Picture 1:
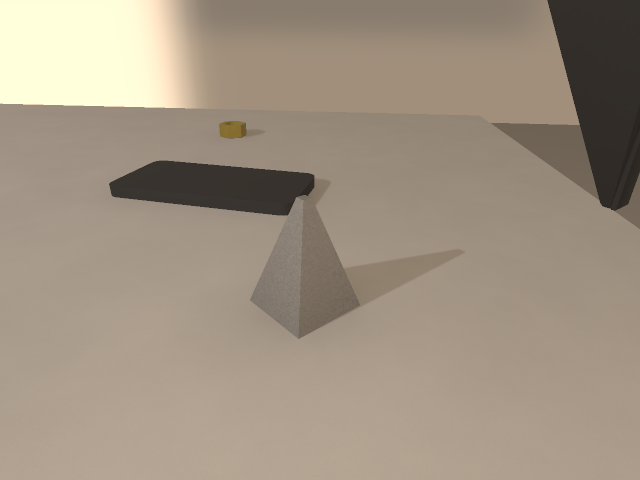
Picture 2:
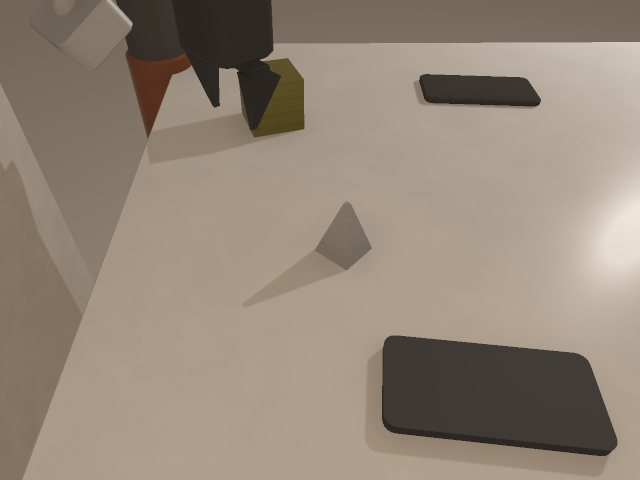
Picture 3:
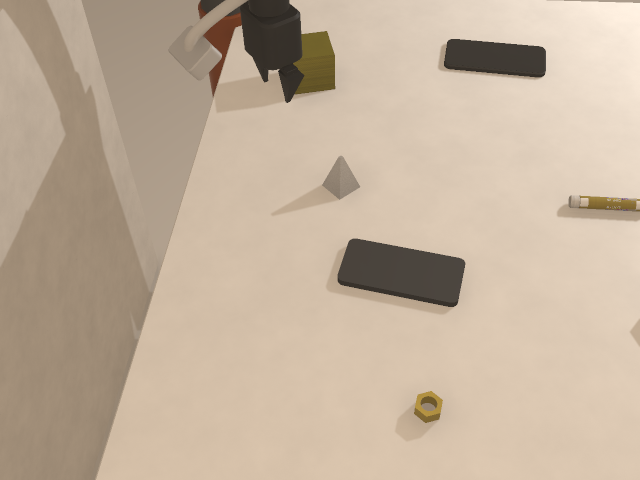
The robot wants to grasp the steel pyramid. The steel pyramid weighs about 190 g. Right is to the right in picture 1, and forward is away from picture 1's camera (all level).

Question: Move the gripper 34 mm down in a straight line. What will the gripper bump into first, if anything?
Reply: Nothing
